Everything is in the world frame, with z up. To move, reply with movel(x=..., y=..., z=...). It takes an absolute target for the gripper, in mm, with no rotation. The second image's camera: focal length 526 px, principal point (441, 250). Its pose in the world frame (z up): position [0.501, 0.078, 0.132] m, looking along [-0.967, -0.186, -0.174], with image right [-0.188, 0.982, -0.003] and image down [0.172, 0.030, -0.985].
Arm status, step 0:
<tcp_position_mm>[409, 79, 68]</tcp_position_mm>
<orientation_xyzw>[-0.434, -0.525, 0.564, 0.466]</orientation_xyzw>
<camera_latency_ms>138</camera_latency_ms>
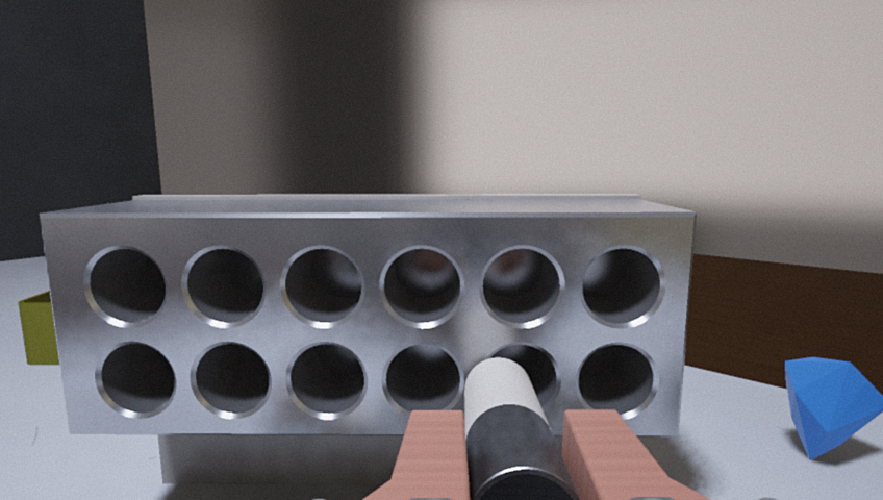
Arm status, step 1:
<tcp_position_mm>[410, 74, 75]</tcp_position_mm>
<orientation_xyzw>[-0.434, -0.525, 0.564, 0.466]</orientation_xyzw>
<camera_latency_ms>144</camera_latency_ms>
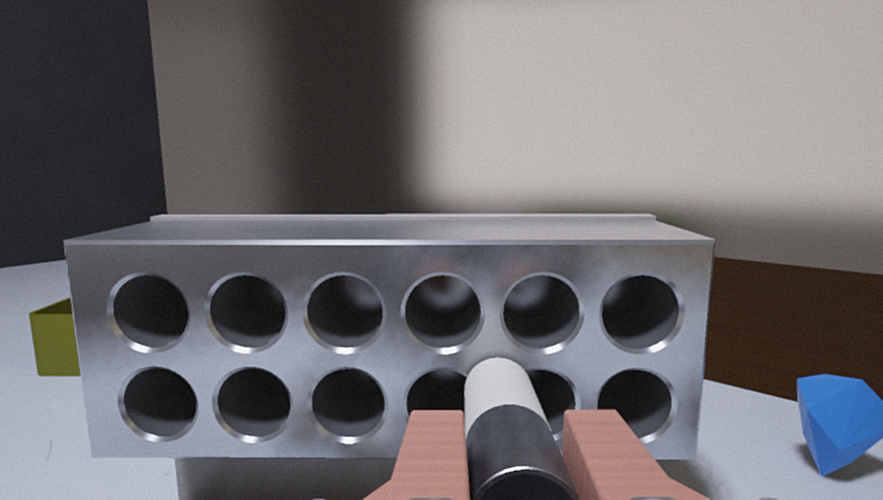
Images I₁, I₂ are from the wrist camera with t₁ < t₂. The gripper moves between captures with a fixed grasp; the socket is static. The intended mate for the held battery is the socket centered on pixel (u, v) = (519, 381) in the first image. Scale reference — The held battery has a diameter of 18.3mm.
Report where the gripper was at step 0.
[409, 79, 68]
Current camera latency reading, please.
144 ms
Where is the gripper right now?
[410, 74, 75]
